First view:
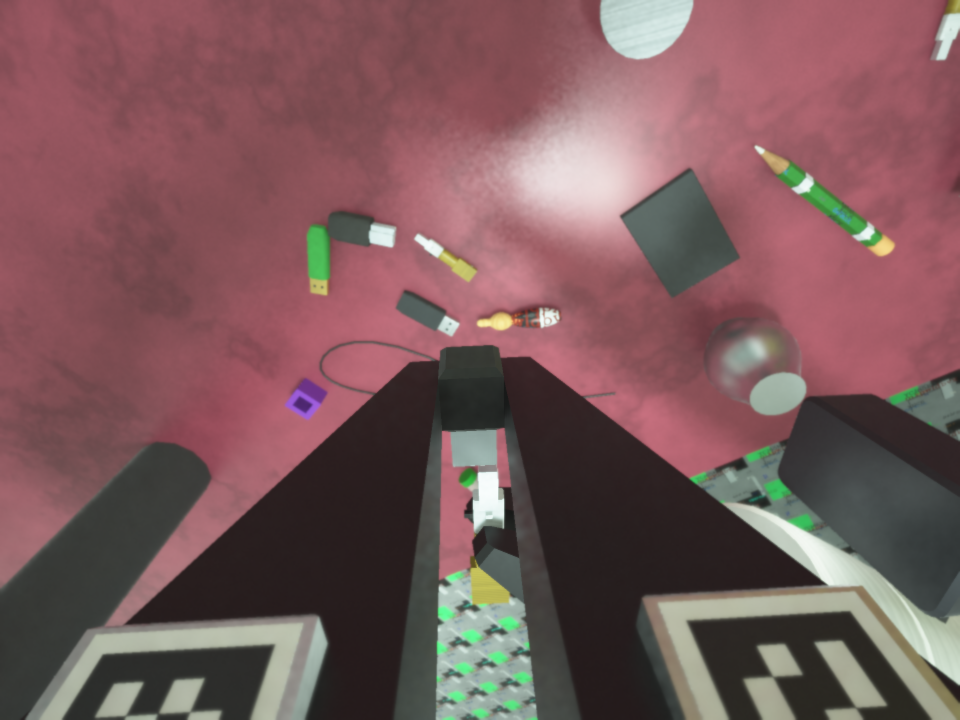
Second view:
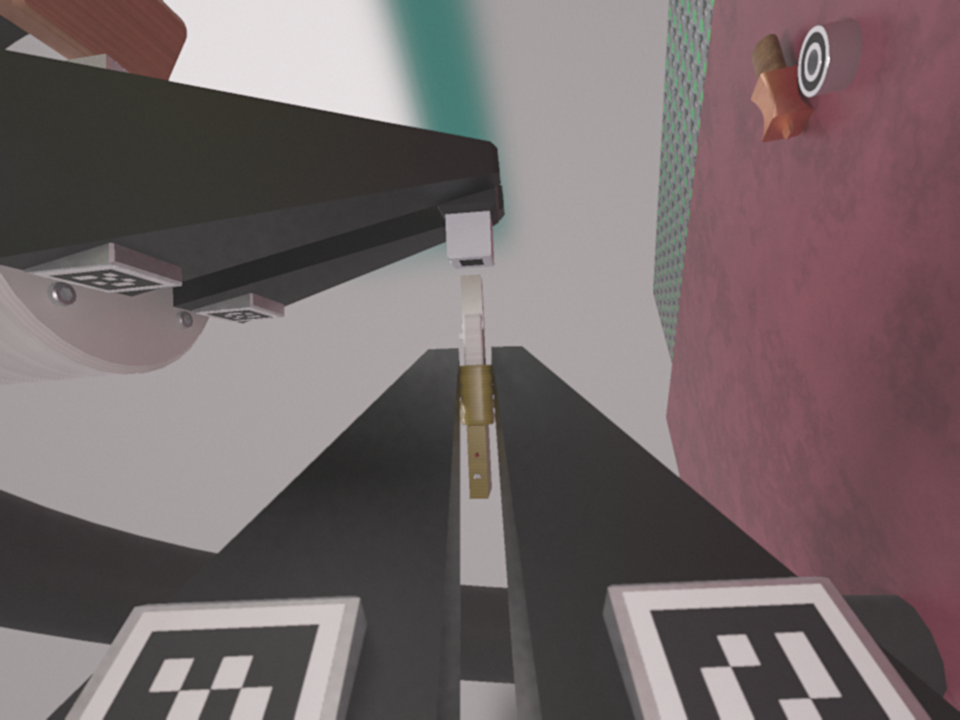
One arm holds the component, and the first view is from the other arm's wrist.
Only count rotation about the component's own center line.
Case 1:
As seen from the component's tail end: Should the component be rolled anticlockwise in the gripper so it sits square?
No
